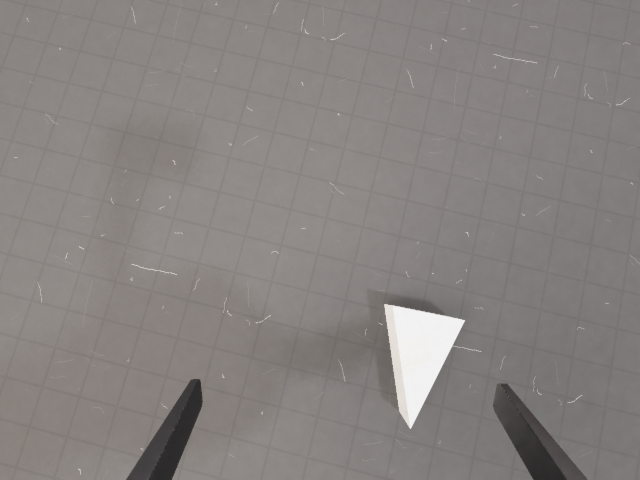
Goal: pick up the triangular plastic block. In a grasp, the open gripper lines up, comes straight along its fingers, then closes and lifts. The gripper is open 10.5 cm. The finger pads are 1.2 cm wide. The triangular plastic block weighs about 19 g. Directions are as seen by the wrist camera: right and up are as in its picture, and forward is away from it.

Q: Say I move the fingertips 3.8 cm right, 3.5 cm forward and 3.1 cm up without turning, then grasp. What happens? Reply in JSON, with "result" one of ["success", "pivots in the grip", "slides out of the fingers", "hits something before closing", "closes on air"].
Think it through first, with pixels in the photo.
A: Open fingertips: (310, 291) and (542, 294)
Their height above the table: 2.8 cm
Way in: clear.
Between the pads: nothing. They close 0.5 cm to the side of it.
Answer: {"result": "closes on air"}

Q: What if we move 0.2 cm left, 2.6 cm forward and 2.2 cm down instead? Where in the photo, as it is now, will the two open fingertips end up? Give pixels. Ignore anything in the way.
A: (216, 417) and (461, 420)

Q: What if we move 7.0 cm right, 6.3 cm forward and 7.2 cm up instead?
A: (371, 206) and (571, 208)

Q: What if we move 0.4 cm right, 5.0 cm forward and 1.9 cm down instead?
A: (241, 387) and (455, 390)
